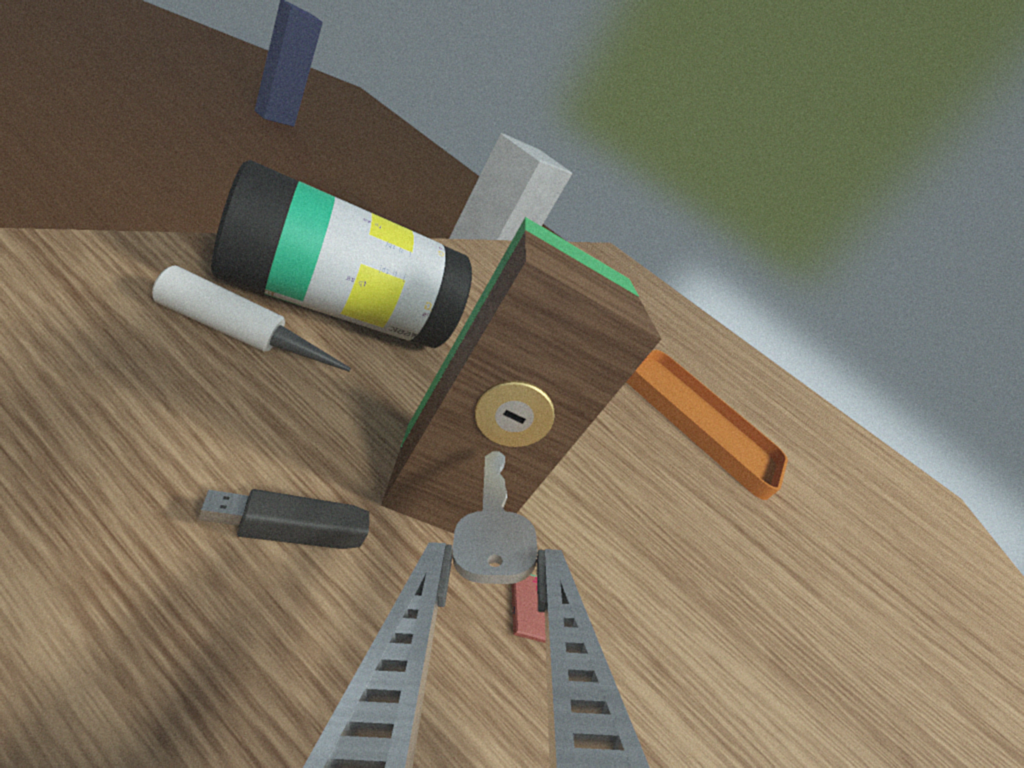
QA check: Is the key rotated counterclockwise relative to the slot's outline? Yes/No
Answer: Yes

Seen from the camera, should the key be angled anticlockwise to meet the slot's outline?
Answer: No

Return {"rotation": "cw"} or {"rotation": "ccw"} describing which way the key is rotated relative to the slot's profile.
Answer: {"rotation": "ccw"}

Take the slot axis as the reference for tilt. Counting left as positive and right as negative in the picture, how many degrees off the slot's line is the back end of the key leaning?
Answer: -2.3°

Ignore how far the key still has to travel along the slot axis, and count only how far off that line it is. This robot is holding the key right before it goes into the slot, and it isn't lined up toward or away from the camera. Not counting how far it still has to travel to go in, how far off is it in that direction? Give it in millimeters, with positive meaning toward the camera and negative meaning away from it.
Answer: -11.3 mm

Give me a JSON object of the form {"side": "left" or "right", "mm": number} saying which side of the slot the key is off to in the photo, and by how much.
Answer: {"side": "left", "mm": 5.7}

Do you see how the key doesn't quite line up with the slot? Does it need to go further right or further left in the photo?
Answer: It needs to go further right.

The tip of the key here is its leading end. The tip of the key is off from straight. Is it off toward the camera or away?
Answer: away

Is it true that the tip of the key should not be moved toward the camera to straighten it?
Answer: No
